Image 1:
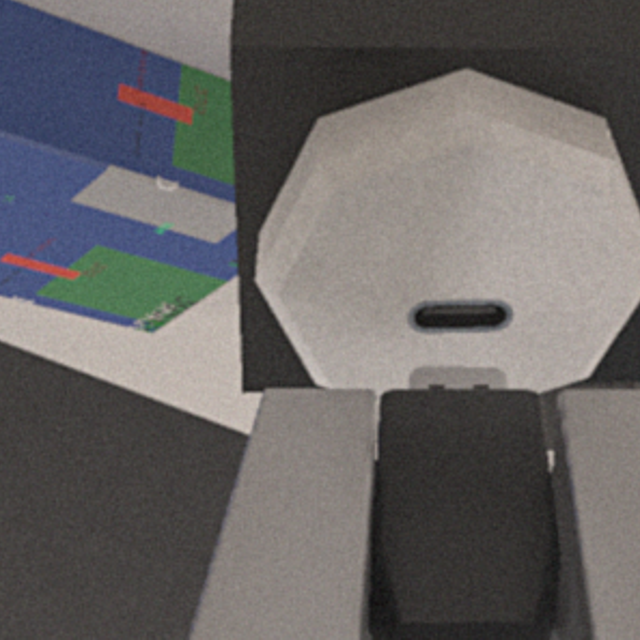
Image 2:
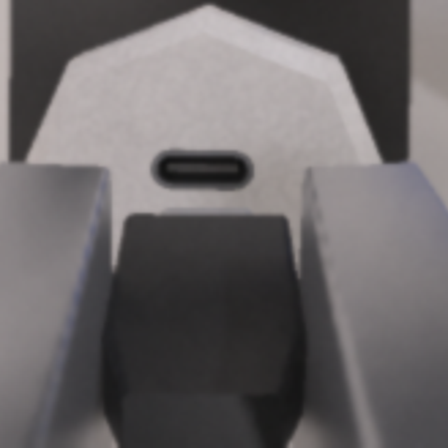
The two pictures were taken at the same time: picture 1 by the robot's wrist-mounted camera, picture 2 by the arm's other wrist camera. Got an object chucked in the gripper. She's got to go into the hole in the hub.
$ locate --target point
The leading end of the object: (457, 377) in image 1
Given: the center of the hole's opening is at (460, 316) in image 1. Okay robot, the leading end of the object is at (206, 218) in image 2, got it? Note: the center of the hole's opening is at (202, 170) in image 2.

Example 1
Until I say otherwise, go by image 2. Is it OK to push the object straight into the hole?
No. Tilt the object's rear end 3° to the left and 10° toward the top of the picture, pivoting on its tip. Shift the object 1 mm to the left and 2 mm toward the top of the picture. Then guide it straight in.

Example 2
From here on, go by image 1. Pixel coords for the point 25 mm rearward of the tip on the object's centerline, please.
(464, 592)

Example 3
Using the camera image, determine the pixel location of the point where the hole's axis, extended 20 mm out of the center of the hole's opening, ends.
(476, 489)

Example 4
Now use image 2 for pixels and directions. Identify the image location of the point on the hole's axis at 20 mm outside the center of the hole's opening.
(187, 227)

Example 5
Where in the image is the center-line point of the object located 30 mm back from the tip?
(202, 424)

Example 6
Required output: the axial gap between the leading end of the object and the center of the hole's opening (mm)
10 mm

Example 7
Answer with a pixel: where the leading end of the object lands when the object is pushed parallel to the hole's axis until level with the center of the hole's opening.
(212, 191)

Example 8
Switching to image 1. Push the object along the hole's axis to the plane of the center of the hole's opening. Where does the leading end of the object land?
(451, 299)

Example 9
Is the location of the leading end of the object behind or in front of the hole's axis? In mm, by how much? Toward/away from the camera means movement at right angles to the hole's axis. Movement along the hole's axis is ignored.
in front, 2 mm
